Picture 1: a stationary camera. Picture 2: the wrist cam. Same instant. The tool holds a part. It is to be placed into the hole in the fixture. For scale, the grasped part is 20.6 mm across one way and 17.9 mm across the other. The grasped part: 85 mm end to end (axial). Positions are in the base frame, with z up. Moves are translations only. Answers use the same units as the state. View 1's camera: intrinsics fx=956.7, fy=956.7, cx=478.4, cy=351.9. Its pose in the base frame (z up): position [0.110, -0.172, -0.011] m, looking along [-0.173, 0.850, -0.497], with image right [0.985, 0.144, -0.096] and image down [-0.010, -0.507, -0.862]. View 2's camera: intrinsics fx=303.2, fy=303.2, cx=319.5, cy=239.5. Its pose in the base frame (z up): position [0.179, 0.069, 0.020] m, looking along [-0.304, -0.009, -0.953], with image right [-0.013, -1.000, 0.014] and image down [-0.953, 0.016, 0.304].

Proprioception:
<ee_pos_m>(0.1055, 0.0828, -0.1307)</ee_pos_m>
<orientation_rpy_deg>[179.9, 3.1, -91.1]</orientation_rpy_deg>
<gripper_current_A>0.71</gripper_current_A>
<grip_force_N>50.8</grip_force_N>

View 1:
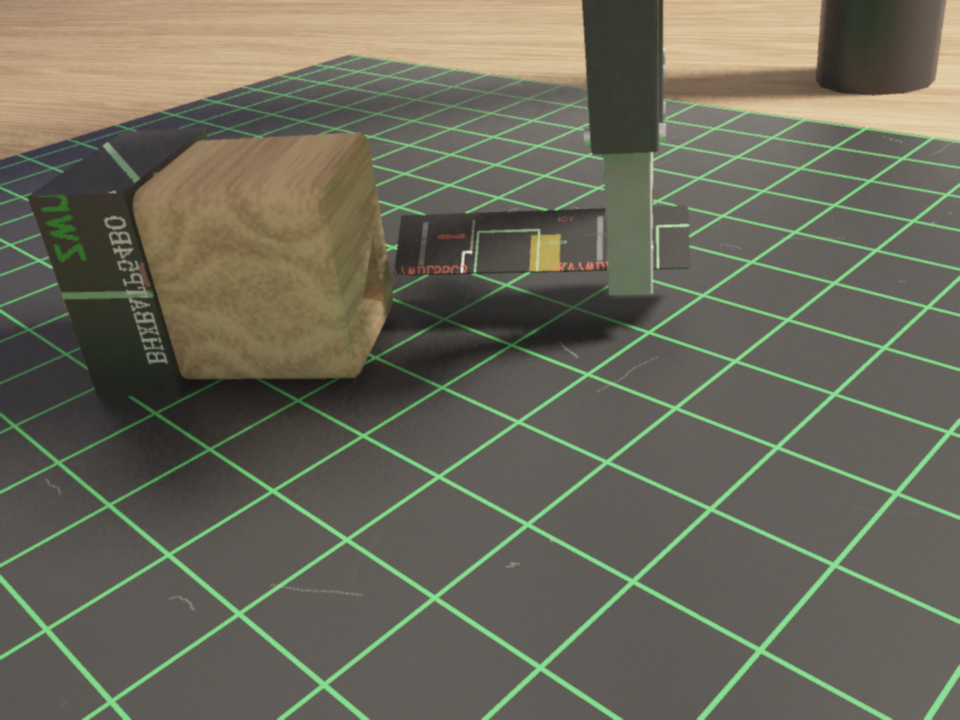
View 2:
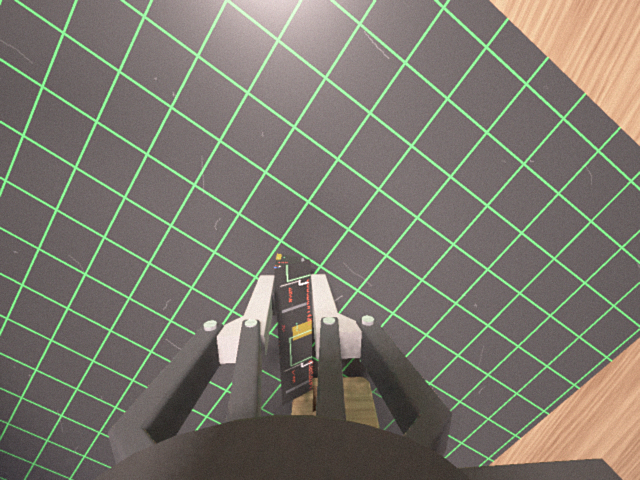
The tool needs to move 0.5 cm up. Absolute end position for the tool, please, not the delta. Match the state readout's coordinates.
(0.1055, 0.0828, -0.1257)
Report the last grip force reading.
50.8 N
